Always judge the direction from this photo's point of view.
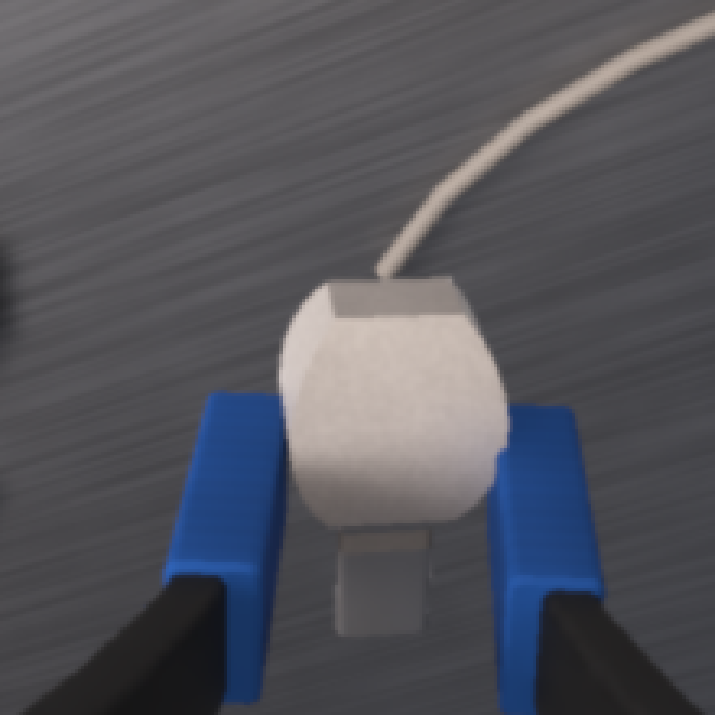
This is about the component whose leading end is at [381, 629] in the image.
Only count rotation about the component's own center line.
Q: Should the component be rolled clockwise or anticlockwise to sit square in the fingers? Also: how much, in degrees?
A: clockwise, 10°
